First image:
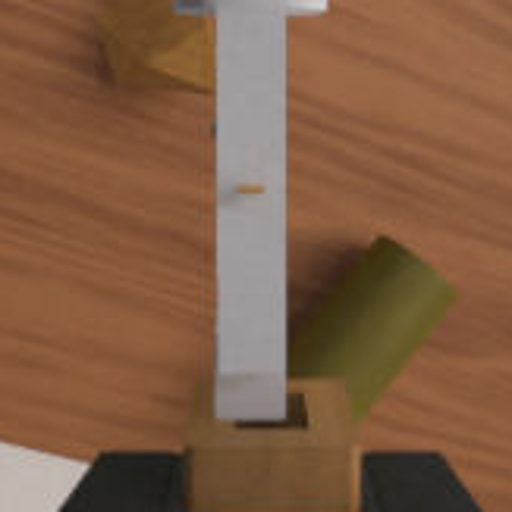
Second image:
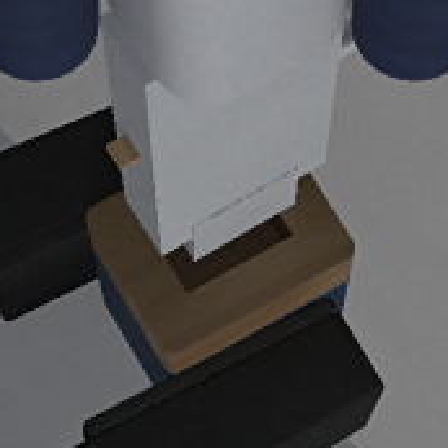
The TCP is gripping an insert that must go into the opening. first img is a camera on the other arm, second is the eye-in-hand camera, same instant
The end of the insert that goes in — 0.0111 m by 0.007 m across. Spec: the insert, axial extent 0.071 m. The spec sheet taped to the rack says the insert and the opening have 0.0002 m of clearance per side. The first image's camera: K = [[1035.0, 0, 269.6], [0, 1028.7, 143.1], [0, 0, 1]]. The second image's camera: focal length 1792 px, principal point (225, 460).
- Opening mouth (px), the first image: (270, 409)
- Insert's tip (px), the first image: (249, 402)
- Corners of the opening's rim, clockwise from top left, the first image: (235, 391), (303, 391), (309, 429), (232, 429)
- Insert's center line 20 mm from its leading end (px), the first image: (249, 214)
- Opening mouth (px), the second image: (220, 232)
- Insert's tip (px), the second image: (225, 204)
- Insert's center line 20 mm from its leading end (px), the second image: (225, 115)
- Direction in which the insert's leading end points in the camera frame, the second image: [0.00, 0.24, 0.97]
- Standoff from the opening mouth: 0 mm
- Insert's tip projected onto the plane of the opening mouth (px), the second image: (225, 205)
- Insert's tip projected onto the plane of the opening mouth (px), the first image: (249, 403)
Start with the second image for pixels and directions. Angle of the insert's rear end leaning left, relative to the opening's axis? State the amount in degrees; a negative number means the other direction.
0.0
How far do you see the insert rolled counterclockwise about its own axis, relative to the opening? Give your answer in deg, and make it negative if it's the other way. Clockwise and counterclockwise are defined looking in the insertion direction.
1.3
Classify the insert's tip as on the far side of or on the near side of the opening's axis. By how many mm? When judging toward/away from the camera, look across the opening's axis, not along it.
Far side, 3 mm
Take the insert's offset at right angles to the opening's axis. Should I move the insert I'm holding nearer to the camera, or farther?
I should move it nearer.
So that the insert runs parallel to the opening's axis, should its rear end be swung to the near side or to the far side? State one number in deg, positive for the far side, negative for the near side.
0.0
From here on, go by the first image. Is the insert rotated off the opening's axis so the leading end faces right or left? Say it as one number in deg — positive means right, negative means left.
0.0
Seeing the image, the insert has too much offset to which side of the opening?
The left
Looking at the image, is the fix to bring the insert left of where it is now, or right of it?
The fix is to bring it right.
